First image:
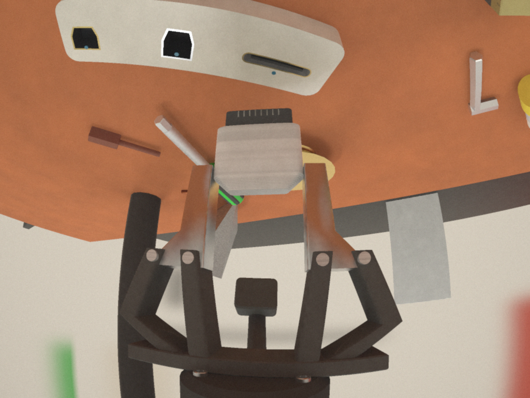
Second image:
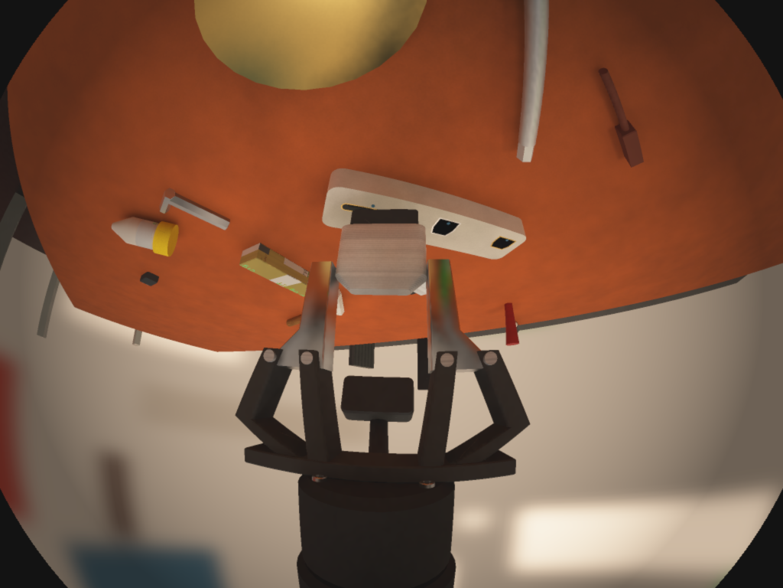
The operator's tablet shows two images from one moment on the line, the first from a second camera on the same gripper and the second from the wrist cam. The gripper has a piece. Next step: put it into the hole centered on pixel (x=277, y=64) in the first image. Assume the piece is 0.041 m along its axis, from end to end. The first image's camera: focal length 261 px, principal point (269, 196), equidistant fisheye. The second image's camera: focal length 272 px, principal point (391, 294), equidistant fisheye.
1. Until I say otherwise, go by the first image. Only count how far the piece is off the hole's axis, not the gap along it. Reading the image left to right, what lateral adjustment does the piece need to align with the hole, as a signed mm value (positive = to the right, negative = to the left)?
+8.3 mm
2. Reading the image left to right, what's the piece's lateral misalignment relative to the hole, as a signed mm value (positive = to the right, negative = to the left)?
-8.3 mm
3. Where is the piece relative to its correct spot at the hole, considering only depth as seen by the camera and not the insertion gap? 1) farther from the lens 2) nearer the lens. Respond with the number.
1
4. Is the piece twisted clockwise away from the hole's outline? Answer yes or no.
No
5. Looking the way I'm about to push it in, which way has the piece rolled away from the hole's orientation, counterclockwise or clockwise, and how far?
Counterclockwise, 21.7°.
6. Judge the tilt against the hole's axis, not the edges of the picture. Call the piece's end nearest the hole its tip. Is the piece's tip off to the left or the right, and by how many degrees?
The left, 1.5°
